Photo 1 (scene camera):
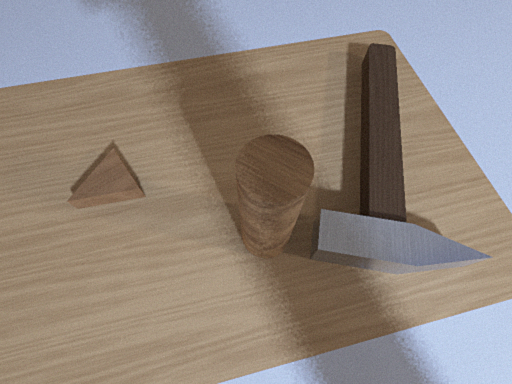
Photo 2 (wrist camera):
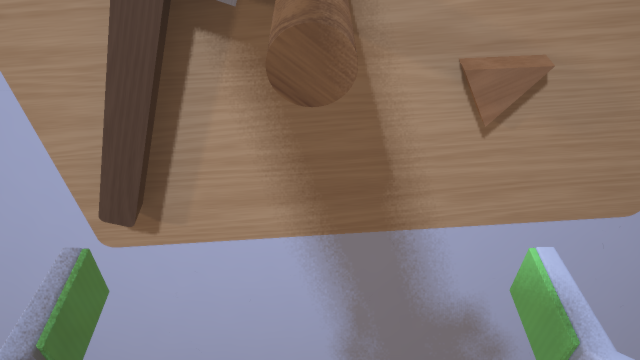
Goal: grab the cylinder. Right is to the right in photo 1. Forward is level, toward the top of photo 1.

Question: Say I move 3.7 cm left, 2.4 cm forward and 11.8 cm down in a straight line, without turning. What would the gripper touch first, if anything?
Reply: Nothing
